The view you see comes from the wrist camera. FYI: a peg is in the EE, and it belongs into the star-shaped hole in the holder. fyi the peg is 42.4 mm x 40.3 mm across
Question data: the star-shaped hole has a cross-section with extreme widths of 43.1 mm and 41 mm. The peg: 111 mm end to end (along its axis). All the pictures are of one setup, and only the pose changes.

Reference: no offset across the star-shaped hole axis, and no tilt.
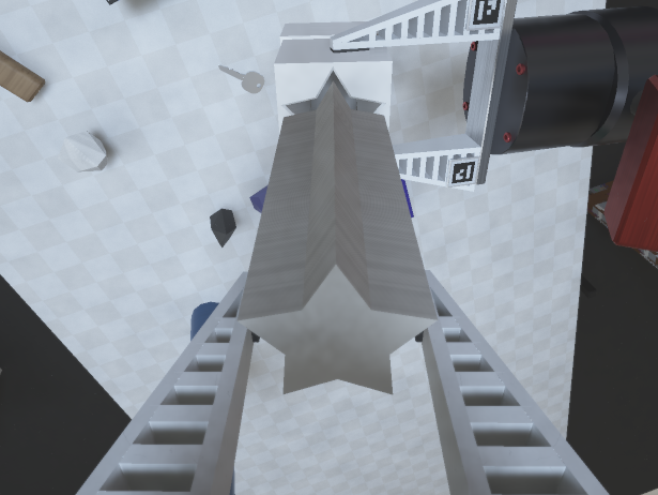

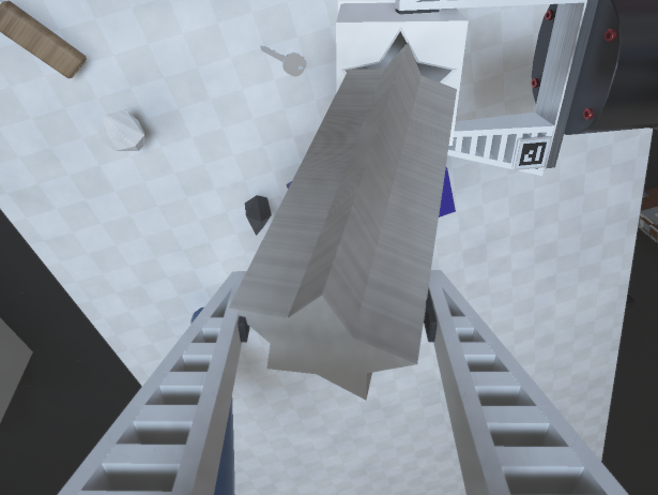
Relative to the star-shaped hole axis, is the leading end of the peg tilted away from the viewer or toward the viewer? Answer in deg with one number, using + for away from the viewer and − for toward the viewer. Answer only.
-8.5

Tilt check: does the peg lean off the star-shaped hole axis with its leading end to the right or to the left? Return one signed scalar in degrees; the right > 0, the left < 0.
14.6

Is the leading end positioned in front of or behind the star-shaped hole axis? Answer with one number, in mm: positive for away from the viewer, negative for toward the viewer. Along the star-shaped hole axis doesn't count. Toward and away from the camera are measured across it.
0.0

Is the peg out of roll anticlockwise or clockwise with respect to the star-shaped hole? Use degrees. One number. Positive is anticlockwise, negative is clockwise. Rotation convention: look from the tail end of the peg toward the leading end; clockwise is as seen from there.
-6.1

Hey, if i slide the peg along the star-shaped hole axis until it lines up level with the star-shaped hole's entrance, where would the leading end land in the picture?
[397, 87]

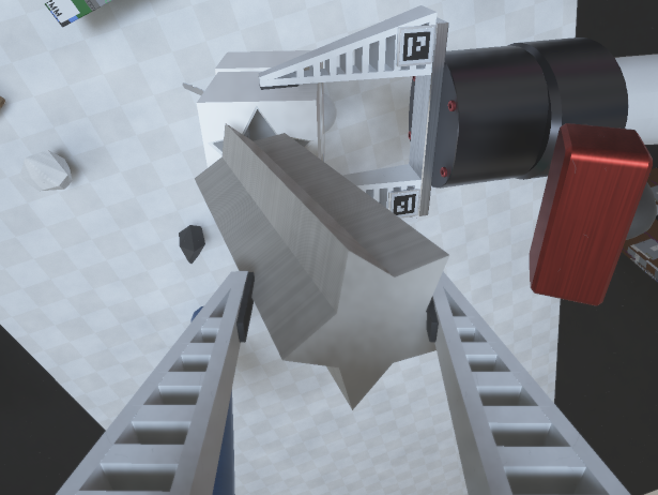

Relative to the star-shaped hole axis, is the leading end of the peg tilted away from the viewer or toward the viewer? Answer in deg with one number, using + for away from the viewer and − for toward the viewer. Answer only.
16.9

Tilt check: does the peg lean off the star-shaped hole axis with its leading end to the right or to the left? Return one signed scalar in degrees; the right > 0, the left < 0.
-20.2

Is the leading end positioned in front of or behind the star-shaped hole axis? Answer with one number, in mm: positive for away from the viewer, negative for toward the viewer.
2.1

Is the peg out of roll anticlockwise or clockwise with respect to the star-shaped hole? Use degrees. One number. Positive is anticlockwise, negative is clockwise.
17.3

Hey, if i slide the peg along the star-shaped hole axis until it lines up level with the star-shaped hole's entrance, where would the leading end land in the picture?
[250, 158]

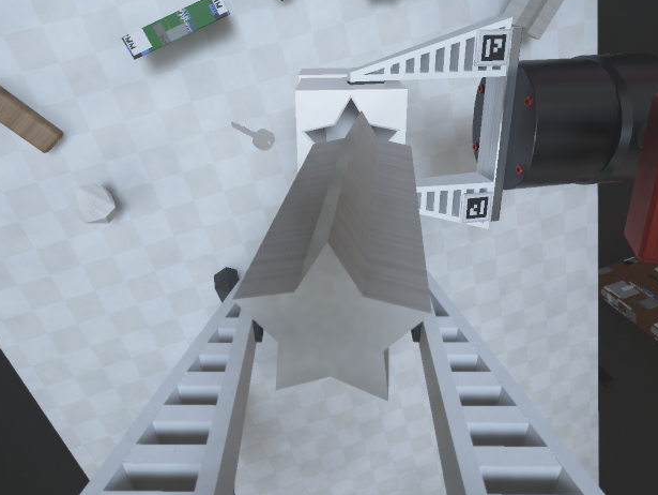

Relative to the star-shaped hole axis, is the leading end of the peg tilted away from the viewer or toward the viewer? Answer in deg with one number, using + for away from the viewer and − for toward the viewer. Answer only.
-0.9

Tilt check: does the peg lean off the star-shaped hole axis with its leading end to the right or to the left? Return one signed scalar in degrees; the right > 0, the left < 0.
7.2

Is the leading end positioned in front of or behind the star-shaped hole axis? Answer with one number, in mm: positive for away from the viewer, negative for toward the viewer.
3.0

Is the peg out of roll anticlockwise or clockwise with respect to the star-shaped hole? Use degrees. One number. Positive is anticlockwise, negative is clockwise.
0.4

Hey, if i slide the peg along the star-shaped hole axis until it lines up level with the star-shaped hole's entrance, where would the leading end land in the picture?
[359, 151]

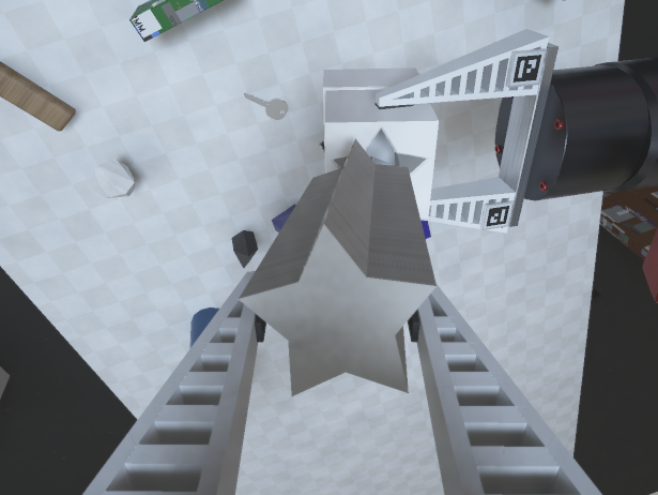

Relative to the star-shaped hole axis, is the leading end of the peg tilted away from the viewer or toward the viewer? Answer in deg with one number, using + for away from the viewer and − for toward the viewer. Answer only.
17.1

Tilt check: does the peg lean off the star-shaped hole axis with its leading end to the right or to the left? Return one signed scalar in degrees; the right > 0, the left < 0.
3.5

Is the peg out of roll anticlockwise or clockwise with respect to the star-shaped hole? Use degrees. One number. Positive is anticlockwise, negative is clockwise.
7.8

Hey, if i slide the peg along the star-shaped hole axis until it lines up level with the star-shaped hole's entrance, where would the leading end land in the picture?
[360, 173]

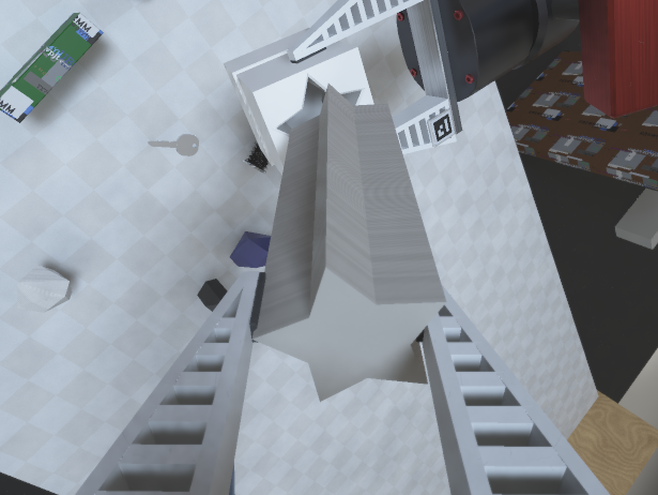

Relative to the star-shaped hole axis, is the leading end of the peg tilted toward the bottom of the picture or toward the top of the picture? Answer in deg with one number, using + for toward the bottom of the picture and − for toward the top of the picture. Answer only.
-7.1

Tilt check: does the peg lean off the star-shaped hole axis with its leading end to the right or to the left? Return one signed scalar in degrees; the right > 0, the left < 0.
20.0

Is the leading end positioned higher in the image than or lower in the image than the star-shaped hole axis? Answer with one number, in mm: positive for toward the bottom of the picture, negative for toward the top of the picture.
-0.4

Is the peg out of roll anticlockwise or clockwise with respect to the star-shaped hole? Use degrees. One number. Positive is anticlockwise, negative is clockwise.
-1.6

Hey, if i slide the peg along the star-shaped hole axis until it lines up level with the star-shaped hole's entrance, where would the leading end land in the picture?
[330, 121]

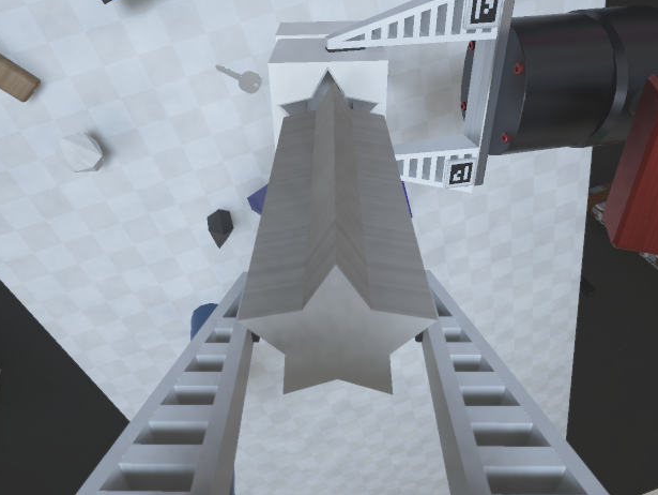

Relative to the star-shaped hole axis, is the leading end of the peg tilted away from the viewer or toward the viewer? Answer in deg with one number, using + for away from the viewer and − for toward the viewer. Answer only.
0.0

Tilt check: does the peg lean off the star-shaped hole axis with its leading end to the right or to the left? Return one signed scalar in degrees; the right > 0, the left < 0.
0.0

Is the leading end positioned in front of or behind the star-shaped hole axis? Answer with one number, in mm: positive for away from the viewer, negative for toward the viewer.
1.0

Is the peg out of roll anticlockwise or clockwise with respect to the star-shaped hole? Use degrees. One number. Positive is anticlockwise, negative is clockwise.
0.0

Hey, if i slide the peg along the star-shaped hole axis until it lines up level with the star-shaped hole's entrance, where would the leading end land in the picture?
[333, 122]

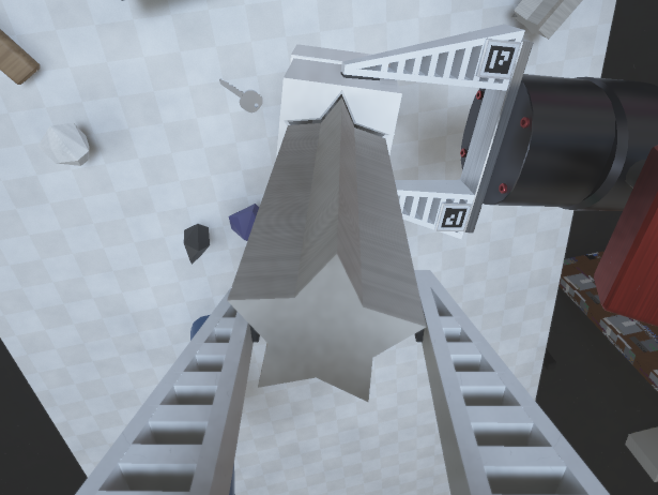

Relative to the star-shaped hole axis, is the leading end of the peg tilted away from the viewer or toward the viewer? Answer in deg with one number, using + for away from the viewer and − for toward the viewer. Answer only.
-0.3

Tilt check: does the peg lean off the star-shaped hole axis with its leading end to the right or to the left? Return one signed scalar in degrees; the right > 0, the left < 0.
0.2

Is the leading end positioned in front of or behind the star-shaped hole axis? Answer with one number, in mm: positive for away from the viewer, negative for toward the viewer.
0.0

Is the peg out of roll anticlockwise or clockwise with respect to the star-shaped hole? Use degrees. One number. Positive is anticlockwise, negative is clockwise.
0.0

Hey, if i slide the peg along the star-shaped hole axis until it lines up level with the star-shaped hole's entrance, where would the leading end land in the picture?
[334, 143]
